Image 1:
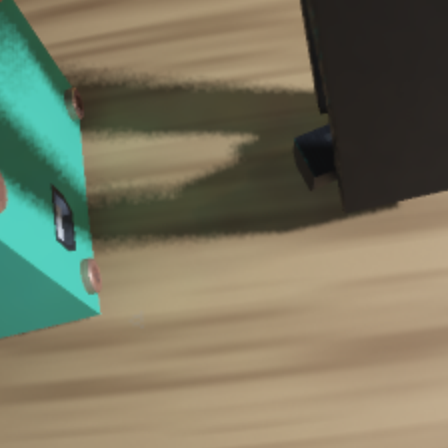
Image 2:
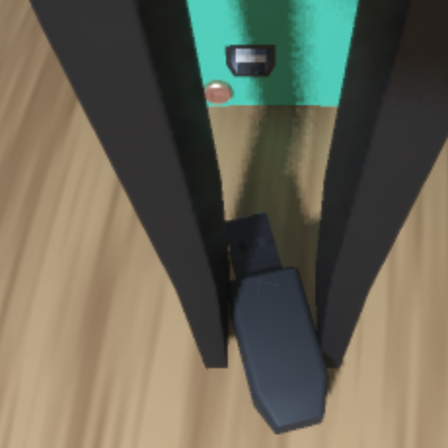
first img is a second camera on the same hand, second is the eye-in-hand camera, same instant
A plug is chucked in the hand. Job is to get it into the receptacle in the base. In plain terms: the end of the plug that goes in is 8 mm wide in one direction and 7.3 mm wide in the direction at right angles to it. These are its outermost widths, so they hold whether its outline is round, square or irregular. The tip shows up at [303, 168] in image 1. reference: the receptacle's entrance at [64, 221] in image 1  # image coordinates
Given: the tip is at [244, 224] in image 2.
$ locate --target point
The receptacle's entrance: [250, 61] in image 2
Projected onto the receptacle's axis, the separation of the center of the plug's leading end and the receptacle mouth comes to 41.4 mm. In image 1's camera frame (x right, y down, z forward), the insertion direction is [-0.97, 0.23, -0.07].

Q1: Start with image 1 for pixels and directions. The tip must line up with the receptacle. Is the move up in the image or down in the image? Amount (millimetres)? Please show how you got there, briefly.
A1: Tip at [303, 168], receptacle at [64, 221]
Gap along the axis ≈ 41.4 mm
Pushed straight in, it lands at [66, 226]
Its miss has a component of 5.1 px down in the image
Scale that way ≈ 5.91 px/mm
Offset = 5.1 / 5.91 = 0.9 mm
Answer: up, 0.9 mm

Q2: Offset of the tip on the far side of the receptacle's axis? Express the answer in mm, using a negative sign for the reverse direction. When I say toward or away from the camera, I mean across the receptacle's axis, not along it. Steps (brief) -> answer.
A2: Image 1: tip at [303, 168], receptacle at [64, 221]
Image 2: tip at [244, 224], receptacle at [250, 61]
Let g be the gap along the axis, d the offset away from image 1's camera, and s the offset downward in image 1
s ≈ 0.9 mm
In image 1 it looks 39.6 mm out along the axis: 0.95 g + 0.31 d = 39.6
In image 2 it looks -0.5 mm across the axis (right is positive): 0.46 d - 0.89 s = -0.5
Solving: g = 41.5 mm, d = 0.7 mm
Answer: +0.7

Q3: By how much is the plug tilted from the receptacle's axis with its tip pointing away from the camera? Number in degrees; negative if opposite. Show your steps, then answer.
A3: If it were straight, the plug would be seen about 90° from end-on
It's seen about 103° from end-on
Its back end leans 103 - 90 = 13° away from the camera, so its tip points toward the camera
Answer: -13

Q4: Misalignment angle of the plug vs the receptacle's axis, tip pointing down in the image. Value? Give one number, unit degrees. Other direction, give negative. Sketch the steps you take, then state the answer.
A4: Tip at [303, 168]
10 mm back along its center line: [356, 145]
If it were straight, that would be at [362, 154]
The difference has a component of 10.2 px up in the image
At about 5.98 px/mm, that's 10.2 / 5.98 = 1.7 mm
Its back end leans asin(1.7 / 10) = 10° that way, so its tip points down in the image
Answer: +10

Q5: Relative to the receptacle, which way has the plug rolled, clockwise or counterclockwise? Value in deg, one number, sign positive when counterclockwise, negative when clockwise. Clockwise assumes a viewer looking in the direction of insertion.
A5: 0
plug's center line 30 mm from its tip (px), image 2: [287, 379]
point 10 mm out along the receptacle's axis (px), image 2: [250, 95]
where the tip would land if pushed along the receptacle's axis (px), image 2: [248, 64]
